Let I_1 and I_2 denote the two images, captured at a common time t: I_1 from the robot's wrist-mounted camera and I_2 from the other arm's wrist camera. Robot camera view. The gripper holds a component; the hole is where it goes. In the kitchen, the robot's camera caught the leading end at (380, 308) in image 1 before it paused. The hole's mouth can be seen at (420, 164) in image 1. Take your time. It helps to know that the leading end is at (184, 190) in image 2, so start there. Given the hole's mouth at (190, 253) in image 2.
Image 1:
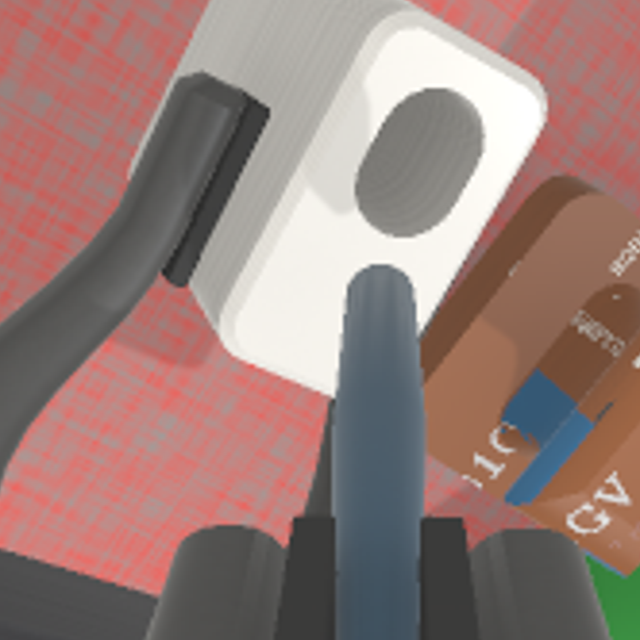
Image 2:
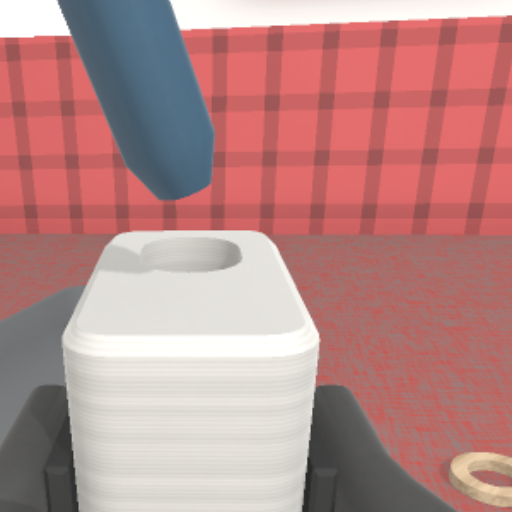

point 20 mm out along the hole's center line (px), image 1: (494, 228)
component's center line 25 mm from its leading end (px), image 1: (379, 379)
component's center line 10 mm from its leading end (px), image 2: (142, 80)
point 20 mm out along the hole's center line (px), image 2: (190, 65)
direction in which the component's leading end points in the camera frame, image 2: [0.38, 0.82, 0.43]
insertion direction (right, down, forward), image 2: [0.02, 0.89, 0.46]
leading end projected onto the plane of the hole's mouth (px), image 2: (184, 288)
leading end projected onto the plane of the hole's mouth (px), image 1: (351, 275)
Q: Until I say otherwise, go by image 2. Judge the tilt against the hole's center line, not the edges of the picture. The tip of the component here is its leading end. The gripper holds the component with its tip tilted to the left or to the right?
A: The tip is tilted to the right.
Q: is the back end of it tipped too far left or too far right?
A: left
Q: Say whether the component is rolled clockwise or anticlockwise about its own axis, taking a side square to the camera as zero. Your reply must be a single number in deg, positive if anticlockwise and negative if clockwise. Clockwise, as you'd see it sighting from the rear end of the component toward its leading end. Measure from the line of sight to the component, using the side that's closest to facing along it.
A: 25
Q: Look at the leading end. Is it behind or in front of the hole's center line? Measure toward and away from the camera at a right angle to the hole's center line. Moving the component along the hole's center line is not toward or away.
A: in front
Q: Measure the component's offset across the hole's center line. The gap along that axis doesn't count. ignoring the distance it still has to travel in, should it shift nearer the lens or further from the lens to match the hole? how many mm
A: further from the lens, 13.6 mm
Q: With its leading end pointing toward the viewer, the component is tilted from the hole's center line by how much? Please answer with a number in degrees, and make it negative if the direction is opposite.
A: -1
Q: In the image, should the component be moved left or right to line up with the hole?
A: Right
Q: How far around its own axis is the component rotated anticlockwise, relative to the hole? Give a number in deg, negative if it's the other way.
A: 29
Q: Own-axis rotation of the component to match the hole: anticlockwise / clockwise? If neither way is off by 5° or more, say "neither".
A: clockwise
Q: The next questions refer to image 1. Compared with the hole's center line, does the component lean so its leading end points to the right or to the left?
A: right
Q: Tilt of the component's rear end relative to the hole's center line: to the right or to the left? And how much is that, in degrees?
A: 19° left
